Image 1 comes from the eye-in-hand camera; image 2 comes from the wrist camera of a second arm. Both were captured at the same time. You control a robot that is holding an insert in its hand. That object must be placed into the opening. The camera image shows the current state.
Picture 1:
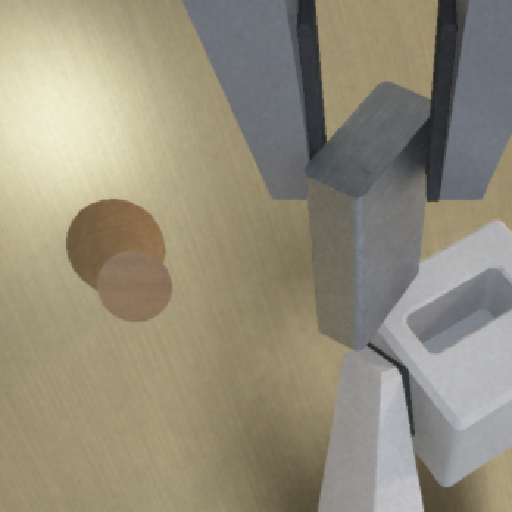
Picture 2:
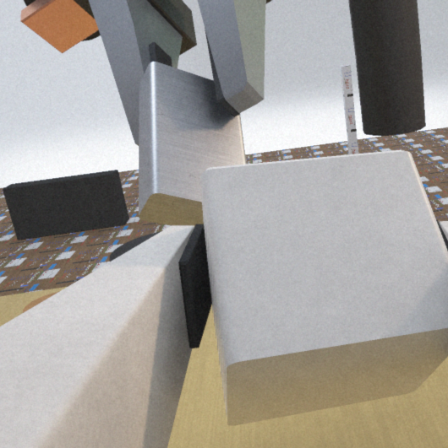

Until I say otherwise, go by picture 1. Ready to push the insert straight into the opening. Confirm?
No. Swing the insert's back end 4 degrees to the near side, pivoting on its tip. Roll it 25 degrees clockwise, as seen from its back end. Shift the insert 17.9 mm right and 4.9 mm to the far side. Then slide it straight in.
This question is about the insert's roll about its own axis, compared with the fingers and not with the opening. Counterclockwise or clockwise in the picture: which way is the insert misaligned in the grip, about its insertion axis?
clockwise
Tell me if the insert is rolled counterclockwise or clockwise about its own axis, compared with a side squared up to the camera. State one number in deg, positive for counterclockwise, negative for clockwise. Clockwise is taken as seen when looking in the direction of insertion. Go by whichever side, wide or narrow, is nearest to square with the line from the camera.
-30
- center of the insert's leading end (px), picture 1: (369, 298)
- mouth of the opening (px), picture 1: (464, 307)
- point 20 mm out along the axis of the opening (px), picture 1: (476, 244)
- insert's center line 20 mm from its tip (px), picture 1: (370, 222)
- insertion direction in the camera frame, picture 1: [0.00, 0.41, 0.91]
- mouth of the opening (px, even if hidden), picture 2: (289, 220)
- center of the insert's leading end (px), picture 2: (197, 216)
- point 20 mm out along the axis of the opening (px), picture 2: (271, 140)
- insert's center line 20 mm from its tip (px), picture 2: (192, 143)
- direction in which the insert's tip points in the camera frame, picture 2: [0.16, 0.82, -0.54]
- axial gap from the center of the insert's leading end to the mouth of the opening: 8.1 mm
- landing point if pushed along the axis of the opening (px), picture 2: (201, 250)
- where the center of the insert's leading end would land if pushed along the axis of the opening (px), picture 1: (369, 321)
